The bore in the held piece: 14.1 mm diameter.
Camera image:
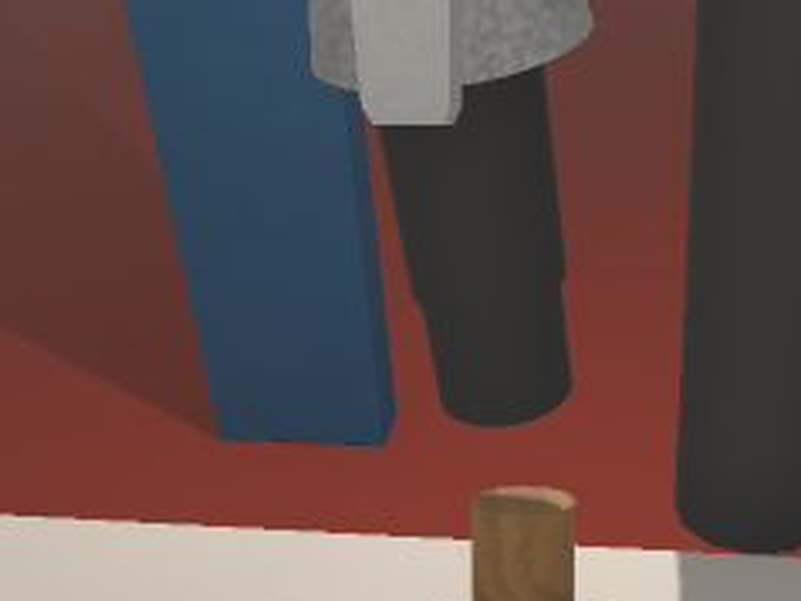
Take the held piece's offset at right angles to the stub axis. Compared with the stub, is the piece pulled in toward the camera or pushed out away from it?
Pushed out

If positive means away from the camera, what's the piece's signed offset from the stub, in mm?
+10.9 mm

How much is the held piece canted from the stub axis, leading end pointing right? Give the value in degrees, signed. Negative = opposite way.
8

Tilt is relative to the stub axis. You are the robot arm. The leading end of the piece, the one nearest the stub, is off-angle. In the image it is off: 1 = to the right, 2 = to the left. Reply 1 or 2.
1

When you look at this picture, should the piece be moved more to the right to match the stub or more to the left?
right

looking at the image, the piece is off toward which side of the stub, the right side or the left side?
the left side

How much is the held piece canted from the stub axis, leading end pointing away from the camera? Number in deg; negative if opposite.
20

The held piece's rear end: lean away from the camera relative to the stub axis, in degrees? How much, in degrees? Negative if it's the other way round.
-20
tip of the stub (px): (523, 500)
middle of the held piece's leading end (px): (506, 392)
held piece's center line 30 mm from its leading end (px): (472, 175)
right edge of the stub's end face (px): (575, 500)
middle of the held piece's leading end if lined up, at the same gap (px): (523, 407)
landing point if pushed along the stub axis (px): (506, 479)
